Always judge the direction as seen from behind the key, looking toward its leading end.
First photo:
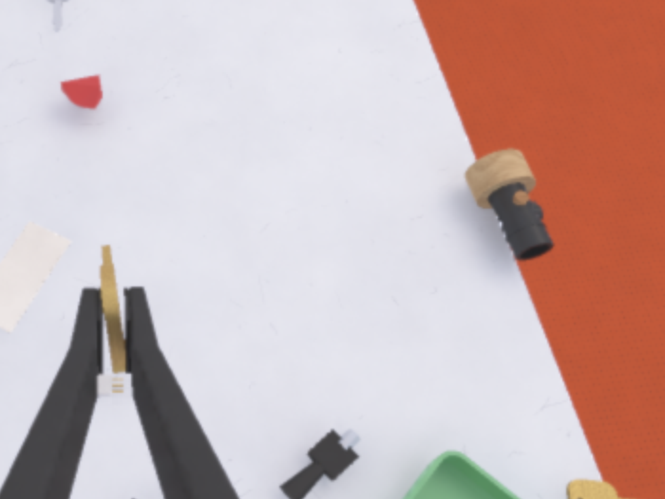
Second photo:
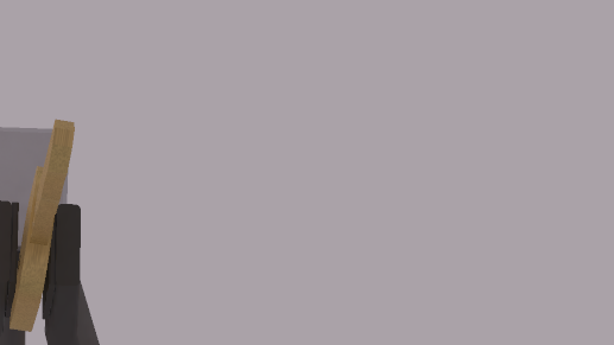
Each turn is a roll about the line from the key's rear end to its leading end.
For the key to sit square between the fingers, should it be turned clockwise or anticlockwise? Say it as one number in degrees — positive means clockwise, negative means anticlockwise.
+6
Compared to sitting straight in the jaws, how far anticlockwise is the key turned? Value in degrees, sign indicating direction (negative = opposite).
+6
